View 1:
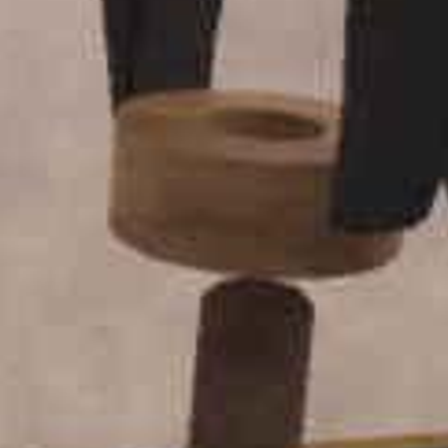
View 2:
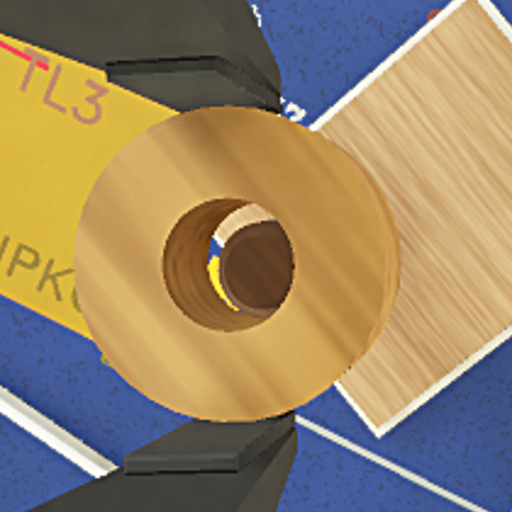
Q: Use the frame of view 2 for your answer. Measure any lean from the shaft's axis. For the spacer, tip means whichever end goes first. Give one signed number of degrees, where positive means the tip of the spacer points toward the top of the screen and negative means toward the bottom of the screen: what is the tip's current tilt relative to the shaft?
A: -3
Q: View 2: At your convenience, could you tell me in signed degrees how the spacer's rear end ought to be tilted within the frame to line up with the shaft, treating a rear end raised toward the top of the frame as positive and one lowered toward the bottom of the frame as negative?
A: -3°
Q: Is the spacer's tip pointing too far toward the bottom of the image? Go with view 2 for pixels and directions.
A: Yes
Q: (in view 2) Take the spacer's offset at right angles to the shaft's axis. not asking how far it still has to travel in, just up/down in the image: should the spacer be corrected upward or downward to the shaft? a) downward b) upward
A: a
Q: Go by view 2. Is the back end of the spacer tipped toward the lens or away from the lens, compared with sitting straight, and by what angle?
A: Toward the lens, 5°
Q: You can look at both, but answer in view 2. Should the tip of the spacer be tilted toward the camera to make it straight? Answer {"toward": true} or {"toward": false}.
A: {"toward": true}
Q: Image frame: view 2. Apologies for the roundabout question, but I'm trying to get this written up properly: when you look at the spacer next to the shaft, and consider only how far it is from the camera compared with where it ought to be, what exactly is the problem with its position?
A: It's too close to the camera
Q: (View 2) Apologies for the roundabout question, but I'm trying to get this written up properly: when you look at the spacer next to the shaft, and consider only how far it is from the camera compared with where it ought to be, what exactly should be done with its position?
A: Move it farther from the camera
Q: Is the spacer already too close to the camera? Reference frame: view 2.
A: Yes
